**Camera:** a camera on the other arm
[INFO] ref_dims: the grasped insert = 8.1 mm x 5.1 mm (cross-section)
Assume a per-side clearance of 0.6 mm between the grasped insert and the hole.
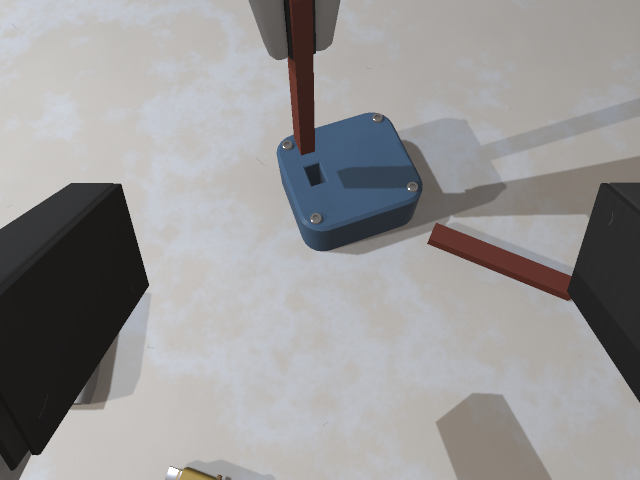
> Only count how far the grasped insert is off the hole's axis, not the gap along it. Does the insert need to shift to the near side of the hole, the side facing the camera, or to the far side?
far
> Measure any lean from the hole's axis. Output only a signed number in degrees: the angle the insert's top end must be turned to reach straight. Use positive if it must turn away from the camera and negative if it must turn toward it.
-3
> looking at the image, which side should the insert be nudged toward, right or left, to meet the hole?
right
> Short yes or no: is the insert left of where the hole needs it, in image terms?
Yes
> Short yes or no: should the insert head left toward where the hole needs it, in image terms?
No
